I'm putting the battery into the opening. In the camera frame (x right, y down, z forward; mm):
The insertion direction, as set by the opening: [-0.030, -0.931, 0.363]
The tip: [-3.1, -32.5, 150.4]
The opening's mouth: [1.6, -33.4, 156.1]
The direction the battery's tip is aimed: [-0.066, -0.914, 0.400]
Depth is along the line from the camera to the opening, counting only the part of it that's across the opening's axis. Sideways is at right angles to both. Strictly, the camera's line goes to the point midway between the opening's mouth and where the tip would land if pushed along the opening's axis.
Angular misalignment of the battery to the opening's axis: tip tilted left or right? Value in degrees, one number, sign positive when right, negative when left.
-2
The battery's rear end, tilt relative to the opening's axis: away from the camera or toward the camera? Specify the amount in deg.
Toward, 2°
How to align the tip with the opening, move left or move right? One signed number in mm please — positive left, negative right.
-4.6
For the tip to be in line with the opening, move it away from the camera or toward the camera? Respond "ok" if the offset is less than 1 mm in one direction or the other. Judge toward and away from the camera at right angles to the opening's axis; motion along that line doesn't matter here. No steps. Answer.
Away
